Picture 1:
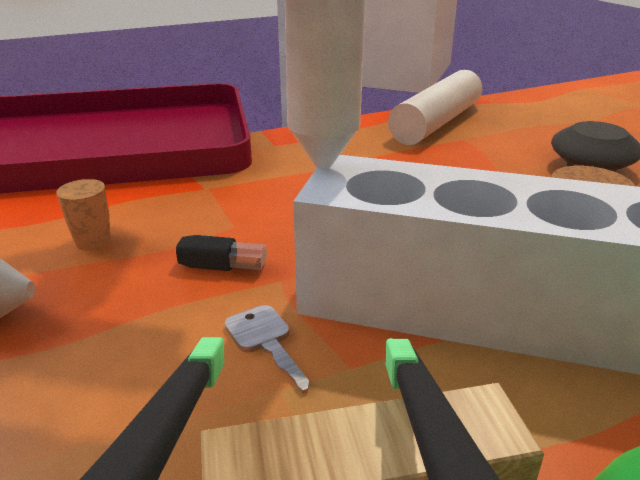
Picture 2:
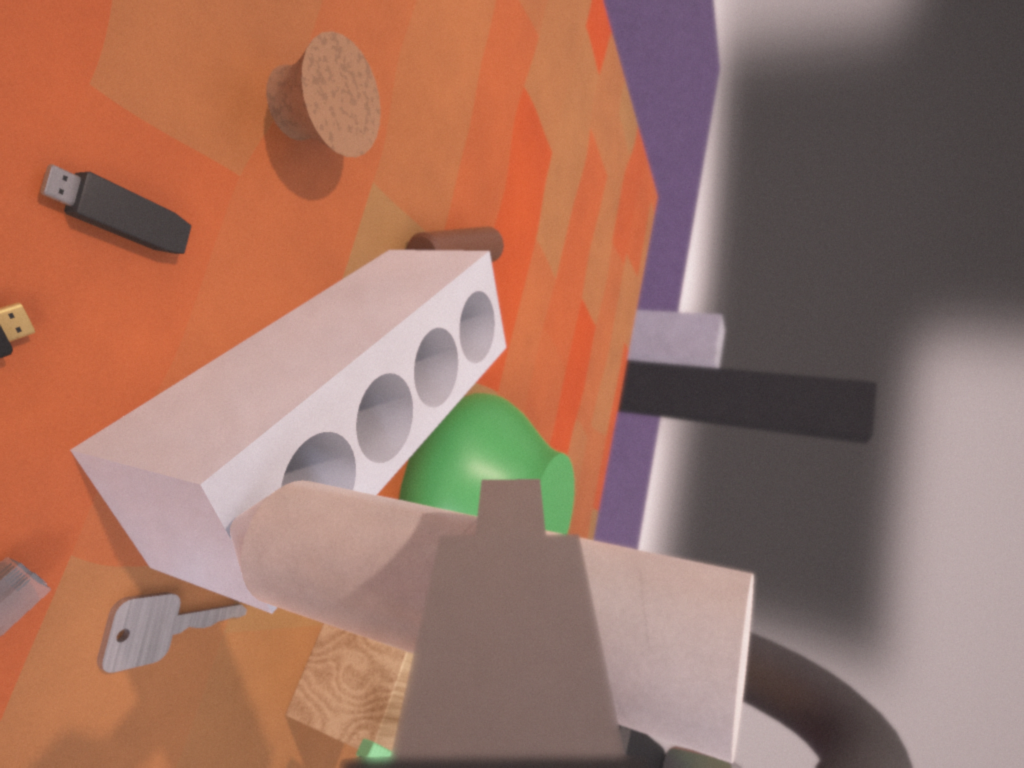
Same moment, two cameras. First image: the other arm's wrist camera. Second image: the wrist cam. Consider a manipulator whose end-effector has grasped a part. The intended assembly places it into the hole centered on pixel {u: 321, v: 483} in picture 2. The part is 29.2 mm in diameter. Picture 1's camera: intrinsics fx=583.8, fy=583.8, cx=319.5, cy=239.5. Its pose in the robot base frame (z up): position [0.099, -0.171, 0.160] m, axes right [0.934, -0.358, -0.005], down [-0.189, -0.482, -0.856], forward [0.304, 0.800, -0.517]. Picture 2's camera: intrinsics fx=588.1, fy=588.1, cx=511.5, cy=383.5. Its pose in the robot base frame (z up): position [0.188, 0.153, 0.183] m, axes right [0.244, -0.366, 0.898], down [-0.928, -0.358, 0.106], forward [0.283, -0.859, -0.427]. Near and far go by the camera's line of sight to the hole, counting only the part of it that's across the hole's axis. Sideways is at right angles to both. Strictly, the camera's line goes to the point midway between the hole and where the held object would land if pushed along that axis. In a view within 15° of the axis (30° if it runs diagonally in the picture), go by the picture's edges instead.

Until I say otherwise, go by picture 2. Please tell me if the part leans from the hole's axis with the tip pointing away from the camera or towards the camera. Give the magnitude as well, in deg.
away, 1°

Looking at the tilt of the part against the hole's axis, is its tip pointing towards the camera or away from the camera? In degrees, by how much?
away, 1°

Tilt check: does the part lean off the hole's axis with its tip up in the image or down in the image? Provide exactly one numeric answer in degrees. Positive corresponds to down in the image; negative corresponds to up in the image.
+1

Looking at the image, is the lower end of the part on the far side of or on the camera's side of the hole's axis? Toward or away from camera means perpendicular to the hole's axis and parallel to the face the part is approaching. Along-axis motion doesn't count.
camera's side
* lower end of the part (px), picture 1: (323, 165)
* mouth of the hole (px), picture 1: (385, 186)
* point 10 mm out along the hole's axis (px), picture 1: (387, 163)
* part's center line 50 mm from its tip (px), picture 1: (324, 40)
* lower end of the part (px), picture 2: (241, 527)
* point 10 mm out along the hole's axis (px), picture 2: (347, 489)
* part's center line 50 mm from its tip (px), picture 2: (402, 571)
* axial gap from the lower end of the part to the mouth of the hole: 0.0017 m
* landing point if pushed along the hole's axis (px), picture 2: (237, 526)
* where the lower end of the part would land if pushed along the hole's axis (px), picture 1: (323, 169)

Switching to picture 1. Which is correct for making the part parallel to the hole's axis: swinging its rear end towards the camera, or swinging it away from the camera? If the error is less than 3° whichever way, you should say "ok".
ok
